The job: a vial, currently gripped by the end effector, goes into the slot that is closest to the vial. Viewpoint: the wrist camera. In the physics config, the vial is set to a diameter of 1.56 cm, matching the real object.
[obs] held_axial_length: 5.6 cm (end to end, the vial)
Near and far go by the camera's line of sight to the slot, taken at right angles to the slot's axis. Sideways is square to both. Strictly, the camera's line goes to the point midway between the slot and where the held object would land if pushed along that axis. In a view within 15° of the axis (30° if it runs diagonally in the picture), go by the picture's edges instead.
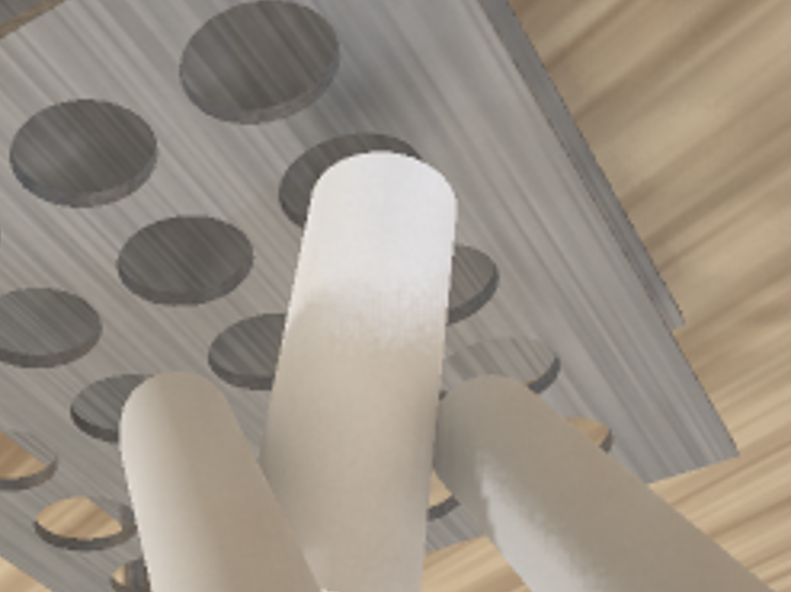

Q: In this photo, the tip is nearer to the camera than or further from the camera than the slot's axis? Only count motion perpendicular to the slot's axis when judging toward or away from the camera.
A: nearer

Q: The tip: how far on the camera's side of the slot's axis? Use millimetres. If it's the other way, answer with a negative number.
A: 5.0

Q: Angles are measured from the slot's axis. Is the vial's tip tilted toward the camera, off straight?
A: No.

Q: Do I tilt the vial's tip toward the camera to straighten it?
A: Yes.

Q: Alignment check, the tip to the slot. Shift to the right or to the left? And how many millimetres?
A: 3.0 mm left

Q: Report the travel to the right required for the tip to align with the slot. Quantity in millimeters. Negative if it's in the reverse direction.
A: -3.0

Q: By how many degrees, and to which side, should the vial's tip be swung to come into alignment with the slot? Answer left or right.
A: 14 degrees, left
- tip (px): [383, 201]
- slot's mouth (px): [352, 186]
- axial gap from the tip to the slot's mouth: 8.1 mm
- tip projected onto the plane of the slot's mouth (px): [371, 151]
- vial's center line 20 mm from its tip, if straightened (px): [417, 342]
